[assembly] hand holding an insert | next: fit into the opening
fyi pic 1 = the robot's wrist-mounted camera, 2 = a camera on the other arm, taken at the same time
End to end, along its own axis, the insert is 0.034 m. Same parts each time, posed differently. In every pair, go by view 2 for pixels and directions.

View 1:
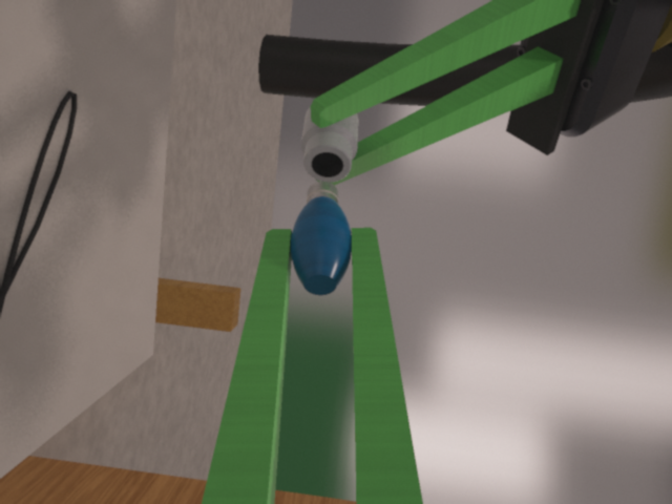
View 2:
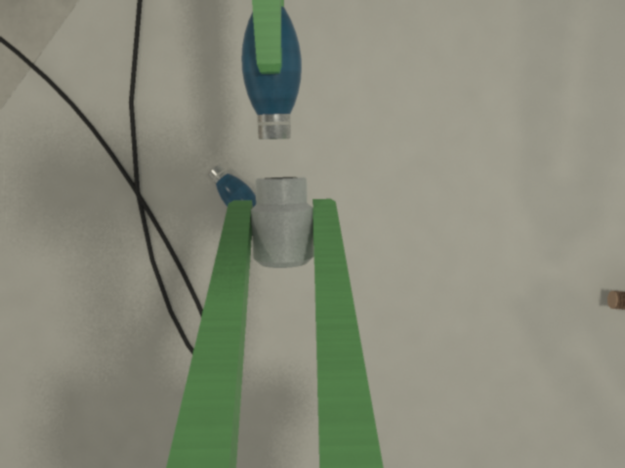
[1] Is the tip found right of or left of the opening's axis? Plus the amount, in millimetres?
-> left, 1.3 mm
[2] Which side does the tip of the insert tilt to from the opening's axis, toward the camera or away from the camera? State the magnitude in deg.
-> away, 3 deg
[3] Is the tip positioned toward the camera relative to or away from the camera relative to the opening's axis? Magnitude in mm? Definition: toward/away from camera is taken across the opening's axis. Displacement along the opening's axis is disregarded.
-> away, 0.7 mm
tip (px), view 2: (274, 138)

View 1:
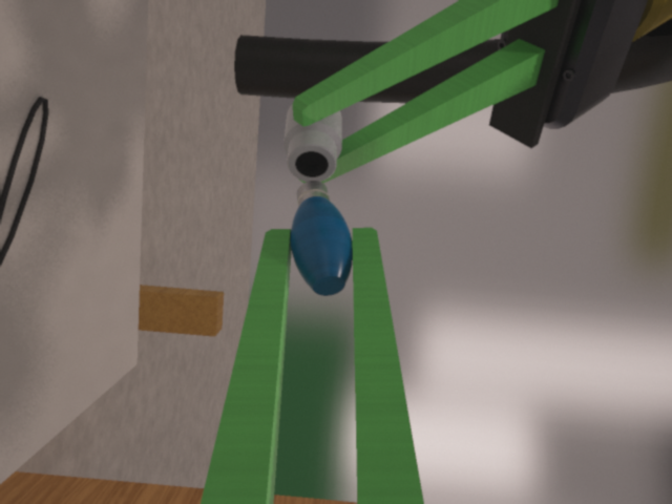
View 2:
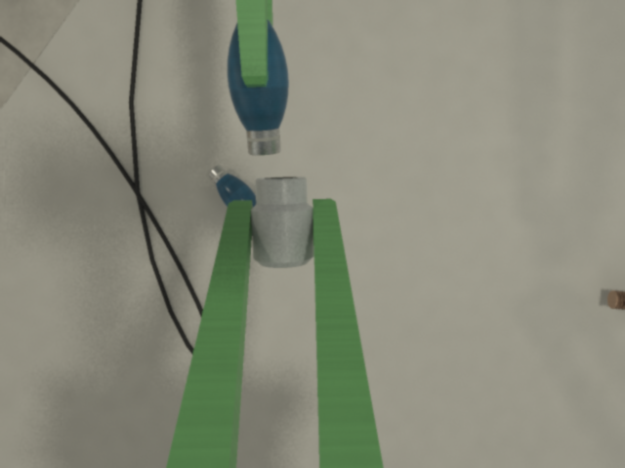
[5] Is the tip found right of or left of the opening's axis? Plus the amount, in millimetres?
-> left, 4.2 mm
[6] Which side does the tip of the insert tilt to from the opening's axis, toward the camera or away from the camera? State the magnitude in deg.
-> away, 9 deg
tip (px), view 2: (264, 152)

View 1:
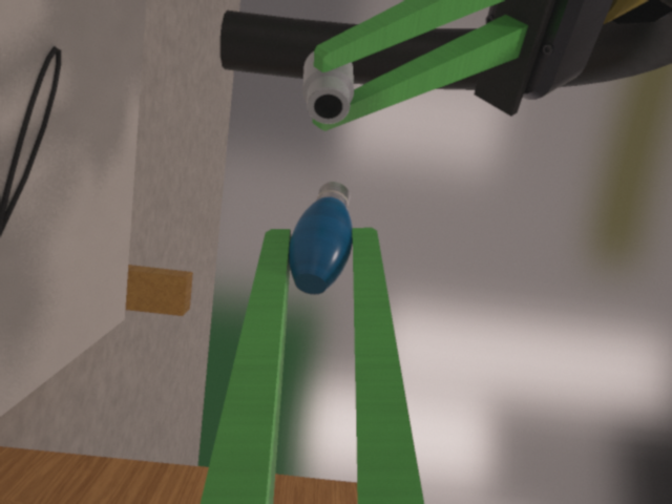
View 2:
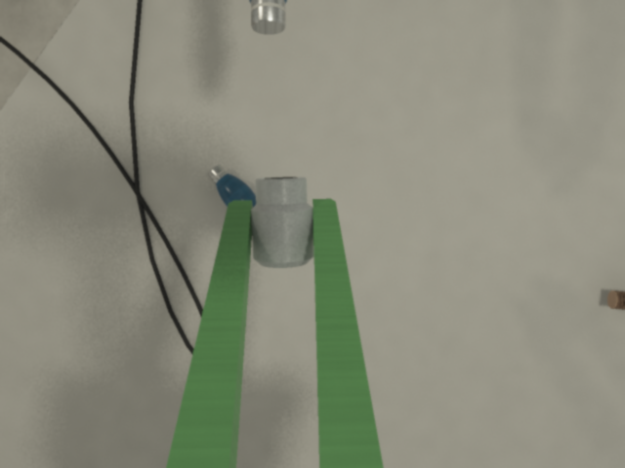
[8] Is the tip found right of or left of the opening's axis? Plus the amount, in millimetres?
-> left, 1.9 mm
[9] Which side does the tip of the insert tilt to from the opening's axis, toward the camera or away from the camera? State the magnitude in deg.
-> toward, 11 deg
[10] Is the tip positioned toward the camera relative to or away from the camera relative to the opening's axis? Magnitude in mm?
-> toward, 1.9 mm
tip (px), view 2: (268, 27)

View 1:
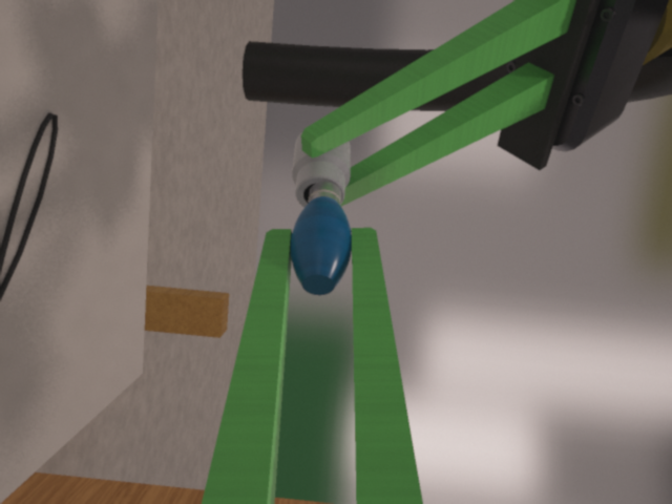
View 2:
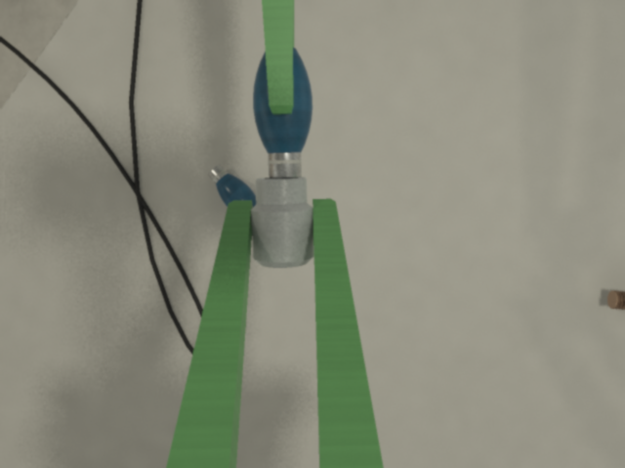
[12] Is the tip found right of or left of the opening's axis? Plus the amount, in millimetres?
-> right, 1.2 mm
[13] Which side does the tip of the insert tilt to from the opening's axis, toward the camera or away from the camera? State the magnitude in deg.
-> toward, 1 deg
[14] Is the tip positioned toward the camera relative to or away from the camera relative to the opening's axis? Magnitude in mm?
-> toward, 1.6 mm
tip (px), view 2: (285, 177)

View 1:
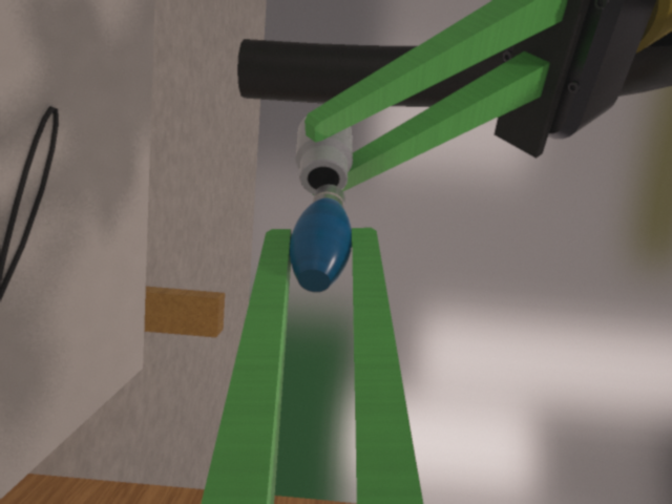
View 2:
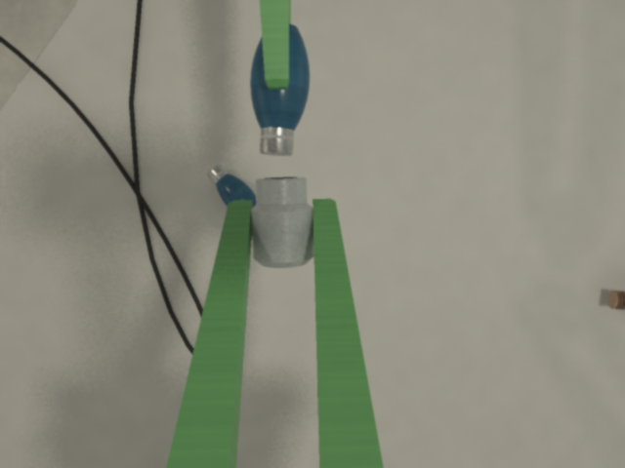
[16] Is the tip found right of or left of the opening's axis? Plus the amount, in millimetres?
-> left, 1.1 mm
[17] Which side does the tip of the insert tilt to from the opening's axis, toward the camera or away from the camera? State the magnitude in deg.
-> toward, 6 deg
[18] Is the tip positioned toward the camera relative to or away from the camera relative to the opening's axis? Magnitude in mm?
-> toward, 1.9 mm
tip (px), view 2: (276, 154)
